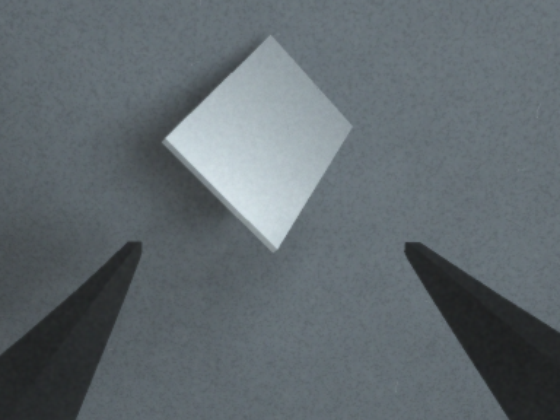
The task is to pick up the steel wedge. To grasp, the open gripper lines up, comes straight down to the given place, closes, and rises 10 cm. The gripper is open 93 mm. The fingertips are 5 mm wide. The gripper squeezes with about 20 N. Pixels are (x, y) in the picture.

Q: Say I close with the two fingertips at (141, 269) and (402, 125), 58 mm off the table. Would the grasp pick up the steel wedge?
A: No
